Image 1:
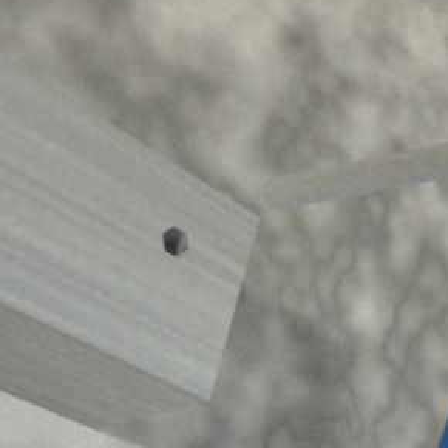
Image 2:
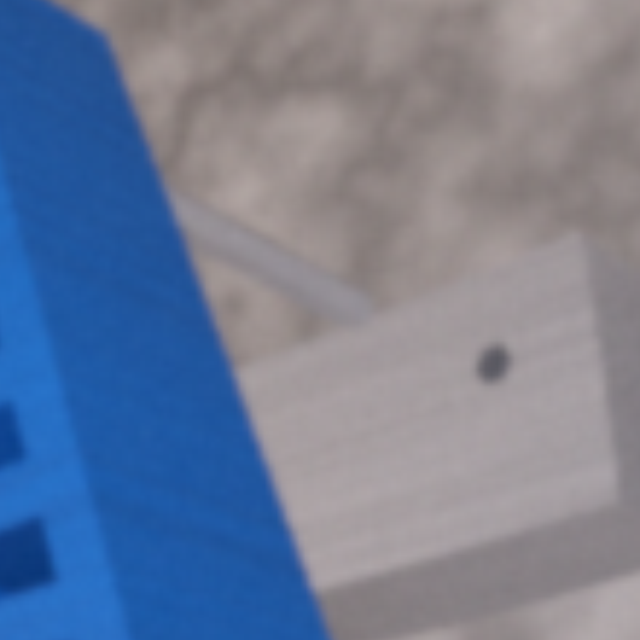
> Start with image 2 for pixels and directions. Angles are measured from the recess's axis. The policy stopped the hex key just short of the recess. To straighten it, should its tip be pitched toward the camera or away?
Its tip should be pitched toward the camera.
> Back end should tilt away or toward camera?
away
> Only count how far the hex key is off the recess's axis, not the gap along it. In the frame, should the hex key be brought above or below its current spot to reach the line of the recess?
Above
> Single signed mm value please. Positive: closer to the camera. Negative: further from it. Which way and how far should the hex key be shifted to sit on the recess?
1.6
